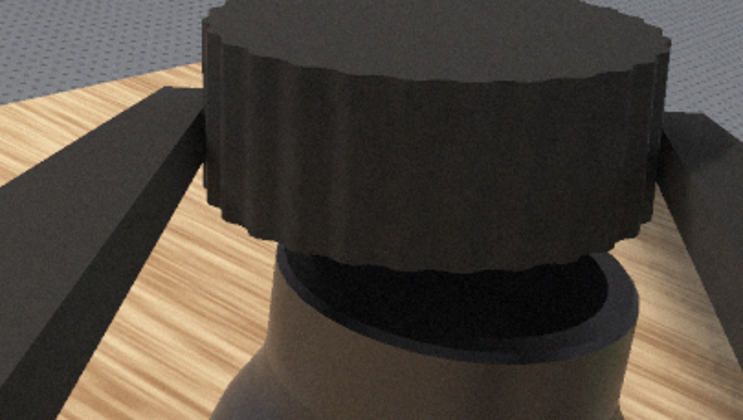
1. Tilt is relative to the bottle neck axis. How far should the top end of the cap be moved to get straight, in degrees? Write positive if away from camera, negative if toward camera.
-3°

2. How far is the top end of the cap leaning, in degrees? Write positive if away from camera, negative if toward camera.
+3°

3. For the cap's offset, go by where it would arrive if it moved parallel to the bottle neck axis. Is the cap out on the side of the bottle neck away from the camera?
No

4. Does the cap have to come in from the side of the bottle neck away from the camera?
No

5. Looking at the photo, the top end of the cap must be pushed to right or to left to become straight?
right

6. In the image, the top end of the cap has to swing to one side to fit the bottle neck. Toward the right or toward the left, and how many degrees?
Toward the right, 6°

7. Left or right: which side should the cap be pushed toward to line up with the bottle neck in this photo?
right

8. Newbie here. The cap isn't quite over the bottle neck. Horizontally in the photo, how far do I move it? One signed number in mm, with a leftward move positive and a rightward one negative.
-4.9 mm

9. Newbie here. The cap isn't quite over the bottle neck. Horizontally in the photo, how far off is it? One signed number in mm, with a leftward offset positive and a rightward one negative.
+4.9 mm
